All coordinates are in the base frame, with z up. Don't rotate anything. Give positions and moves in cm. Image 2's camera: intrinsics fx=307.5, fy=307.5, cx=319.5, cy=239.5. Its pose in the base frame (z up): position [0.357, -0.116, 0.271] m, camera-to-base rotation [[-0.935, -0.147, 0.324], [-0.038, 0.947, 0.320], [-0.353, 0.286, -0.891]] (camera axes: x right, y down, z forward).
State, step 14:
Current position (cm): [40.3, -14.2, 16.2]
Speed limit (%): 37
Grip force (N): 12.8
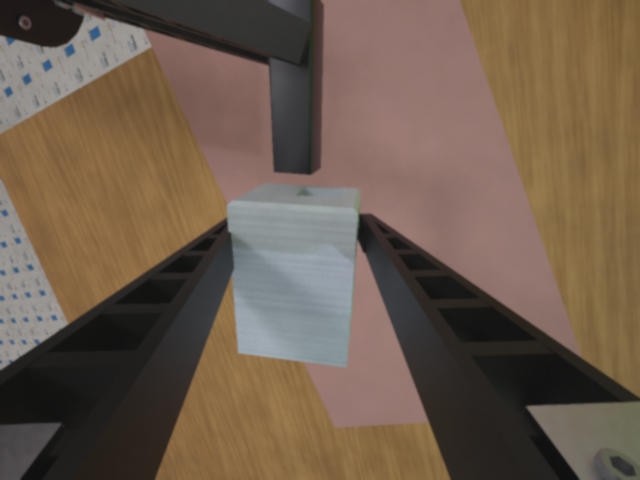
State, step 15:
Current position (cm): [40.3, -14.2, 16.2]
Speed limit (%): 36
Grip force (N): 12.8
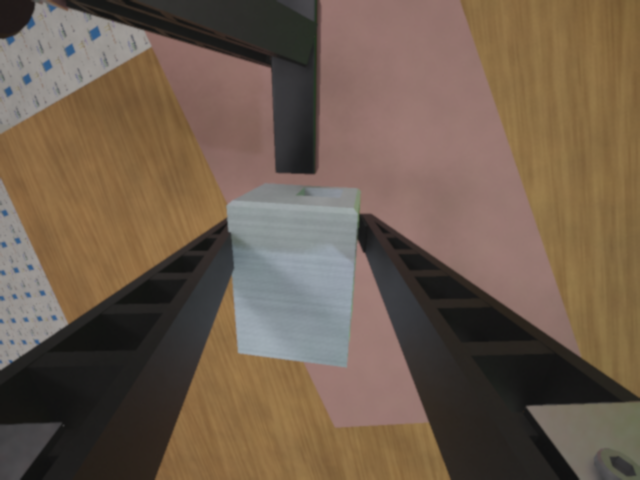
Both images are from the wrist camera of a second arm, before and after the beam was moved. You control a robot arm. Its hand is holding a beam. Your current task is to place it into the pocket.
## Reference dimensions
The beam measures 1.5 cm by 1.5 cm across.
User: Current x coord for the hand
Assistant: 40.3
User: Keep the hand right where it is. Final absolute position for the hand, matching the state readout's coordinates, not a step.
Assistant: [40.3, -14.2, 16.2]
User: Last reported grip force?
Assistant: 12.8 N
